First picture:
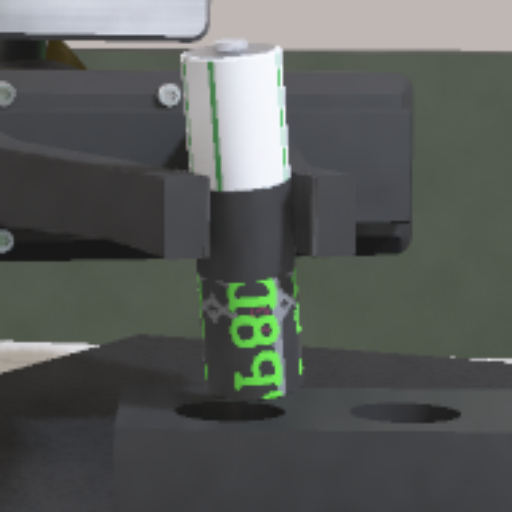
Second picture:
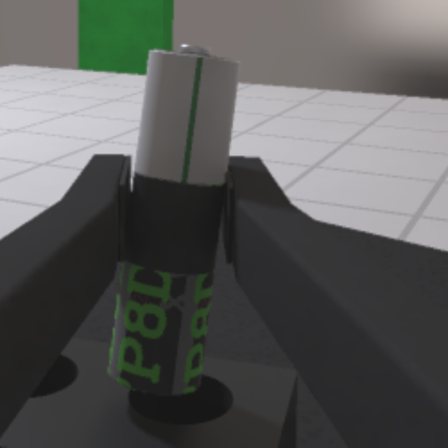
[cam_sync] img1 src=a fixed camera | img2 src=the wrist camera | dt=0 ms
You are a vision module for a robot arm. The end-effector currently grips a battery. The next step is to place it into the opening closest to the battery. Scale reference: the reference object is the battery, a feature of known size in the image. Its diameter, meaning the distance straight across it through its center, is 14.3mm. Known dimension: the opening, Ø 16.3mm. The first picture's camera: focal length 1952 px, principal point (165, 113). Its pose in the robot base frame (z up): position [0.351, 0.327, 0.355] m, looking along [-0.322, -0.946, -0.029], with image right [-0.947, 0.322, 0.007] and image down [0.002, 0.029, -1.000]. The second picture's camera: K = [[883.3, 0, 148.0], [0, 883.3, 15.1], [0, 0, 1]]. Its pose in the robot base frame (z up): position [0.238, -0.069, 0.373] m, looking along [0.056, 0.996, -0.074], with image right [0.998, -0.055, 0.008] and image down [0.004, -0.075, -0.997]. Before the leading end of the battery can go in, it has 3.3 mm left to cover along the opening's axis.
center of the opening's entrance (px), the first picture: (229, 411)
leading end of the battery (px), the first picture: (254, 386)
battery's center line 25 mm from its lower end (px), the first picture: (242, 220)
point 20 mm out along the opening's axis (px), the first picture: (230, 274)
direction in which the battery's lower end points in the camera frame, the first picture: [0.08, 0.98, 0.18]
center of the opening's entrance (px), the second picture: (180, 396)
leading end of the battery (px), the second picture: (153, 378)
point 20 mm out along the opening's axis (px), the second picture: (182, 270)
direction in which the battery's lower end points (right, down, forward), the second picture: [-0.13, 0.99, -0.05]
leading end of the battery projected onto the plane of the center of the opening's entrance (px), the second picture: (153, 399)
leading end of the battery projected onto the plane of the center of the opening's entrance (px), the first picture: (254, 408)
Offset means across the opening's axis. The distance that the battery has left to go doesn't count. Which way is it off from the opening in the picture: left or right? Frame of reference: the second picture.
Left
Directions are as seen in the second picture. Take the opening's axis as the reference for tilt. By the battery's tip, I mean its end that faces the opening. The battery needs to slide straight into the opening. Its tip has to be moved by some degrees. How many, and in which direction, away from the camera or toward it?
7.2 degrees, away from the camera.
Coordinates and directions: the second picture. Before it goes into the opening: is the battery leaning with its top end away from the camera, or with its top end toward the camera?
away
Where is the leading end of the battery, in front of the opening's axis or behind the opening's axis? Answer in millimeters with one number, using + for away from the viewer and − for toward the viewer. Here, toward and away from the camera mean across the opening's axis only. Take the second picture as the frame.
-1.0
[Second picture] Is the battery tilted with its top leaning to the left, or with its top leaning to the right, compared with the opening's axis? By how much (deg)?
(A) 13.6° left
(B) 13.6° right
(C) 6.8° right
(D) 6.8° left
C
